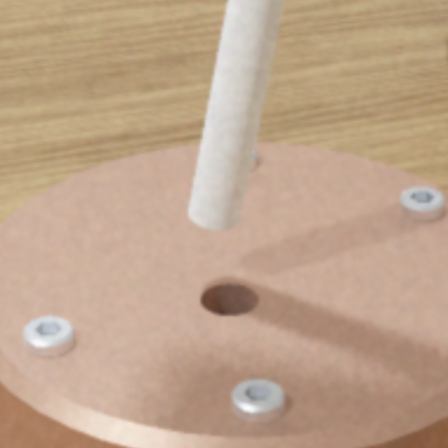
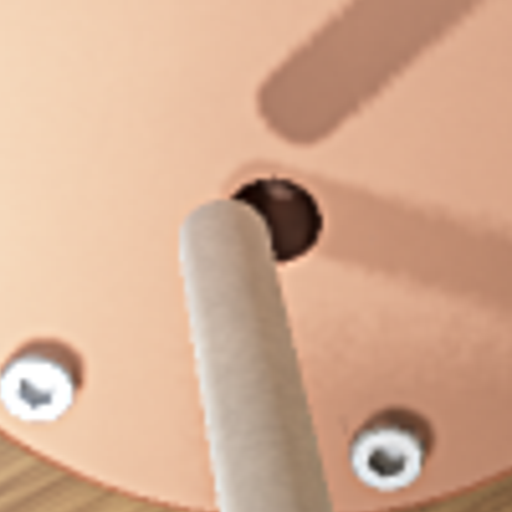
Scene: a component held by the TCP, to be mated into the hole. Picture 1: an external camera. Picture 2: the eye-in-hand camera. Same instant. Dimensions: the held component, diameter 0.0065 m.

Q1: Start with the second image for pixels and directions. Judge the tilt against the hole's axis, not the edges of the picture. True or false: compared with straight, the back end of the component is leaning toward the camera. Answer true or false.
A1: true
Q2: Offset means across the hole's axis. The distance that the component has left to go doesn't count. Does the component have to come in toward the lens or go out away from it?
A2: out
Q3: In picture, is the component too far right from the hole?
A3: No
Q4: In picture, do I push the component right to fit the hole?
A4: Yes
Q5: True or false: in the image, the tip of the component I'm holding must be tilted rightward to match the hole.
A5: True
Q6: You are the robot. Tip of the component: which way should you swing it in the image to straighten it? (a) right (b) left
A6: a
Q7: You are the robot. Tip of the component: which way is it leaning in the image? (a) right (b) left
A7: b
